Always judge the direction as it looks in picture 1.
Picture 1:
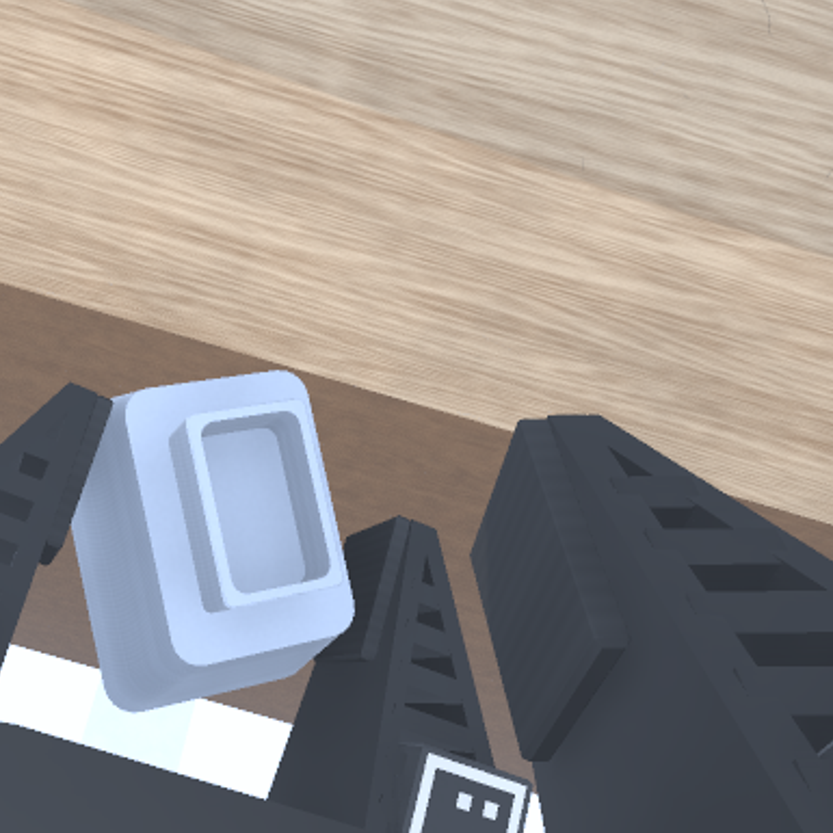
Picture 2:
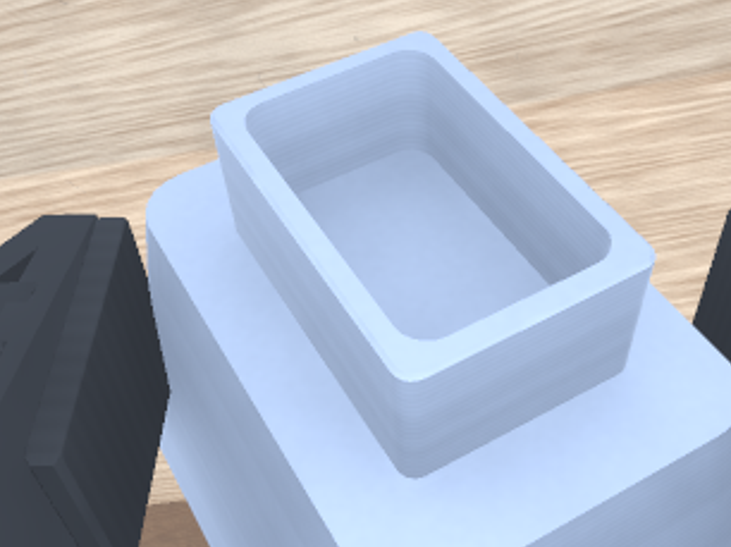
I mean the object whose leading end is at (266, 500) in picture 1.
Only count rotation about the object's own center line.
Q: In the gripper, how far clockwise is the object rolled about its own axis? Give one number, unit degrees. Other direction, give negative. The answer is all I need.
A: -31
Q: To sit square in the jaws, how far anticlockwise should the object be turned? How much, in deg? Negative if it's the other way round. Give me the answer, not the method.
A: -31
